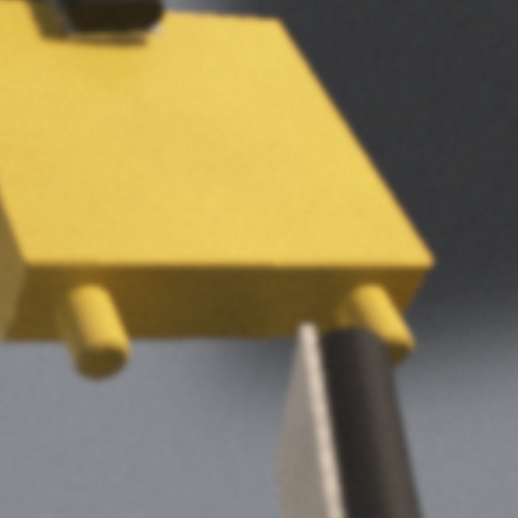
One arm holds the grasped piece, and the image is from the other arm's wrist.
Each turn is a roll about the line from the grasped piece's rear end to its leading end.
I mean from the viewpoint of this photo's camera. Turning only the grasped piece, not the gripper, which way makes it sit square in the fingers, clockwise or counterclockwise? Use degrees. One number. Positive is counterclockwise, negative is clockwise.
8
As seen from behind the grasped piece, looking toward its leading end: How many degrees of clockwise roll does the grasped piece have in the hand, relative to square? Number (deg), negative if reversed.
-8
